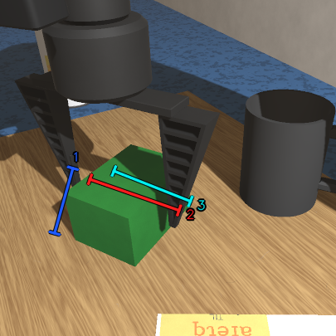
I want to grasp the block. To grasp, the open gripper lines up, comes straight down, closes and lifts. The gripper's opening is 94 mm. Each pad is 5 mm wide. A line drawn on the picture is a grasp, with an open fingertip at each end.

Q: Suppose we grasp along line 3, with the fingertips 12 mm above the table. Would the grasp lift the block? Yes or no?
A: Yes
